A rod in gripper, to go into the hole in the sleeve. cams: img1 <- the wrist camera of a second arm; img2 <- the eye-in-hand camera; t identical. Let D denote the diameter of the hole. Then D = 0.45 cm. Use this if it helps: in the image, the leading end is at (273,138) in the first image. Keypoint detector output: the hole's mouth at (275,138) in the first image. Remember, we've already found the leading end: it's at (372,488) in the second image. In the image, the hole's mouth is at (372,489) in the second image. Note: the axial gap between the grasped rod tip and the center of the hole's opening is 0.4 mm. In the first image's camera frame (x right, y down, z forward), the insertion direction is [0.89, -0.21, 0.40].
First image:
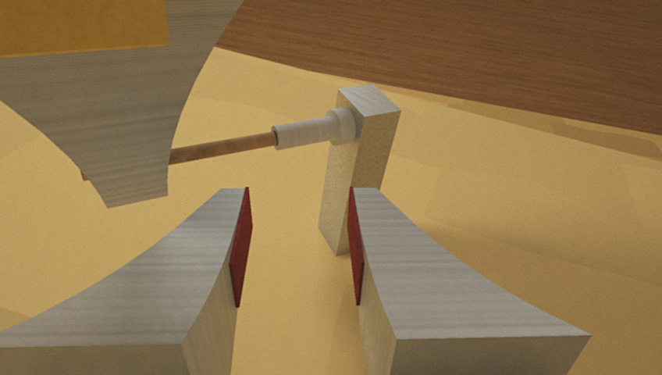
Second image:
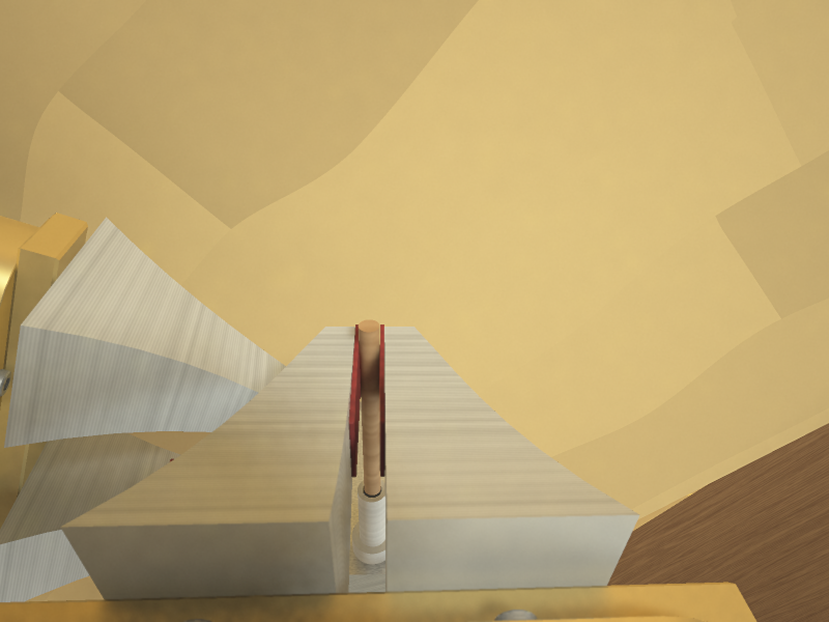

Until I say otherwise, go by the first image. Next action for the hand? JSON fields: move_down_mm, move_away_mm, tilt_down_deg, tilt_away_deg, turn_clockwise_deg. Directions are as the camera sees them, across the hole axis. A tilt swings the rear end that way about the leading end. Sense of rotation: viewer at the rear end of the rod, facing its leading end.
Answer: {"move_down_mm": 0.0, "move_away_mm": -0.2, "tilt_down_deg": 0, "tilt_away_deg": 0, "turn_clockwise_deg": 0}
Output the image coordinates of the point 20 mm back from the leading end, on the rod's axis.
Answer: (204,151)
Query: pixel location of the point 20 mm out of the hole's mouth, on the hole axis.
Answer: (205,150)
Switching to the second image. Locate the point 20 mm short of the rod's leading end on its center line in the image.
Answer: (371,431)
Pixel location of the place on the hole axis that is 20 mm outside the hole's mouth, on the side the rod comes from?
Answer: (371,433)
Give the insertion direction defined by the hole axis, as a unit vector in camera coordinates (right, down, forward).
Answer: [-0.03, 0.82, 0.57]
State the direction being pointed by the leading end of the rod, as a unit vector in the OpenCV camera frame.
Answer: [-0.03, 0.82, 0.57]
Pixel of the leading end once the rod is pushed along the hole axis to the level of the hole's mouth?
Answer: (372,489)
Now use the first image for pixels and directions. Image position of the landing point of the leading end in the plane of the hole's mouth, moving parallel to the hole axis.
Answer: (275,138)
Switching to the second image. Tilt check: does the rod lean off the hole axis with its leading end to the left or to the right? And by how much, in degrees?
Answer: 0°
